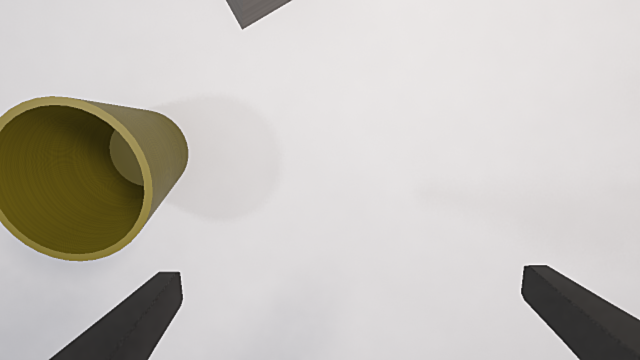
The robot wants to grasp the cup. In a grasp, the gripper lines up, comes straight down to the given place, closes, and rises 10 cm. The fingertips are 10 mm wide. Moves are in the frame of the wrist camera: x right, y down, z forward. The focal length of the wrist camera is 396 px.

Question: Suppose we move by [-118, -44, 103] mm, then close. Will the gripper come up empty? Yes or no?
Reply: No

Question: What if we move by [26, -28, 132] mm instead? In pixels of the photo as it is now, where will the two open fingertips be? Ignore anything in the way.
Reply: [301, 180] and [454, 177]

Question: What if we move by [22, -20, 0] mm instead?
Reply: [264, 213] and [604, 207]

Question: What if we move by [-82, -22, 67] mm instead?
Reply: [47, 193] and [257, 190]

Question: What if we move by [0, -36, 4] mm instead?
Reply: [186, 152] and [514, 146]
